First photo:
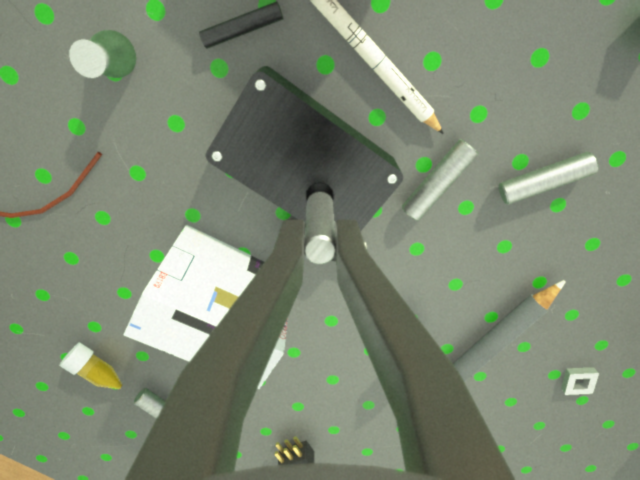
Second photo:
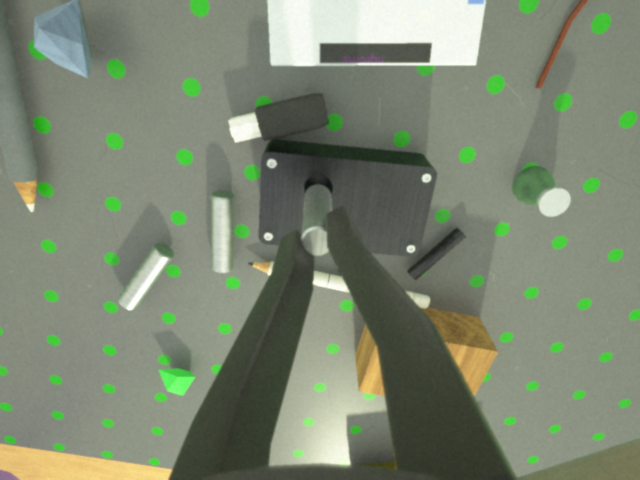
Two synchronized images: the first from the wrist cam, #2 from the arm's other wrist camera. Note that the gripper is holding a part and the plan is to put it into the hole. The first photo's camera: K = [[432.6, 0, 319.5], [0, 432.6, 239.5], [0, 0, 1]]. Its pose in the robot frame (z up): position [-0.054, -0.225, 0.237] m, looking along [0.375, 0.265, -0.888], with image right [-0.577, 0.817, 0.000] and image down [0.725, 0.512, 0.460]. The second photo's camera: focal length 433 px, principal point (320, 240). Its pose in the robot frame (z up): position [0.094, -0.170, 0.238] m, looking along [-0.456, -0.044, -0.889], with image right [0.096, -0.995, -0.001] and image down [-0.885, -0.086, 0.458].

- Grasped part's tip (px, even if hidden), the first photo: (319, 203)
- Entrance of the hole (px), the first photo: (319, 196)
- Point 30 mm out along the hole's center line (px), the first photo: (319, 220)
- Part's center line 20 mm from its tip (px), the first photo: (319, 220)
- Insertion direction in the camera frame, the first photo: [0.00, -0.46, 0.89]
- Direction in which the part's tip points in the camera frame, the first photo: [0.00, -0.46, 0.89]
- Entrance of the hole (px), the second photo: (318, 189)
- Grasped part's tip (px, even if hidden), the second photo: (317, 196)
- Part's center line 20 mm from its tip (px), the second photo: (317, 212)
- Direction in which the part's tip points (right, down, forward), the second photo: [0.00, -0.46, 0.89]
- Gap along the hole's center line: 9.8 mm
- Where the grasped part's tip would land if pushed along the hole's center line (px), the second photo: (318, 189)
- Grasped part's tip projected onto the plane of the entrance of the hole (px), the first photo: (319, 196)
